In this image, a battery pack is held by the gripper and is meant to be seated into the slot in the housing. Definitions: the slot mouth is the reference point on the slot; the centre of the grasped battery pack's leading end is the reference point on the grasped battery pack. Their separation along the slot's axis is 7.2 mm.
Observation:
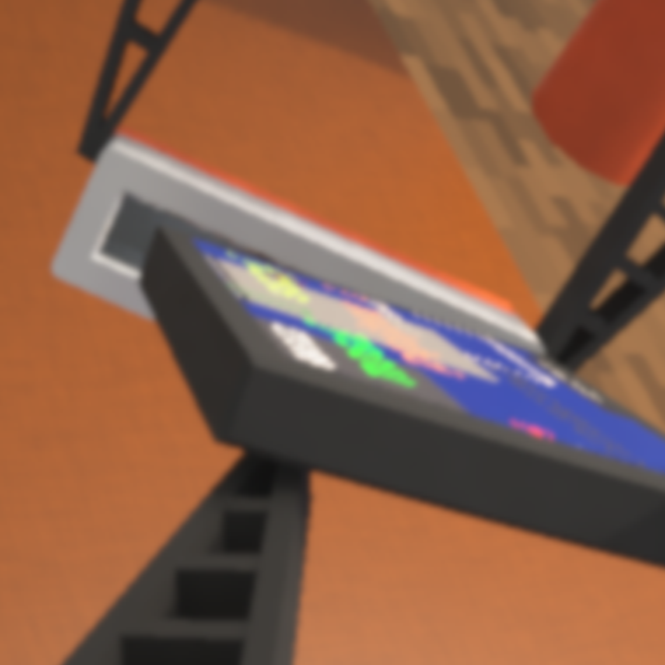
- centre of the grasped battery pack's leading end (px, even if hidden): (345, 318)
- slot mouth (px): (301, 311)
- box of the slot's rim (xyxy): [96, 194, 500, 421]
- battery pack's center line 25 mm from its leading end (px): (387, 356)
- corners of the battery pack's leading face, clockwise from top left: (160, 230), (532, 355), (515, 398), (144, 276)
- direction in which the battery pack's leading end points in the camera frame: [-0.29, -0.13, 0.95]
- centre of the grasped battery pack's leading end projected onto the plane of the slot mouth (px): (341, 307)
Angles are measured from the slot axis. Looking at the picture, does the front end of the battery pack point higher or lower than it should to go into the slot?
lower
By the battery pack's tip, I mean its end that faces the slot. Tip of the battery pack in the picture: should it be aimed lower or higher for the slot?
higher
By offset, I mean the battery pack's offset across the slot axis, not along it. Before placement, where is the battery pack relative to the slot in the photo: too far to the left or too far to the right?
It's too far to the right.
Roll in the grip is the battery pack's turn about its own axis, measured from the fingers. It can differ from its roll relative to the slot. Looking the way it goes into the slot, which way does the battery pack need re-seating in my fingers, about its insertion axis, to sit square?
Counterclockwise
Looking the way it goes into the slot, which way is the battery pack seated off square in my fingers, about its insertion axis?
Clockwise
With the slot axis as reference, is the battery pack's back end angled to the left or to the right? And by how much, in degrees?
8 degrees right
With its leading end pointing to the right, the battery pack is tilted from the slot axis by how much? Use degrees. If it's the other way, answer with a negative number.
-8
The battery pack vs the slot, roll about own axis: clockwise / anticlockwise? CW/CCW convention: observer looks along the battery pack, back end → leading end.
anticlockwise
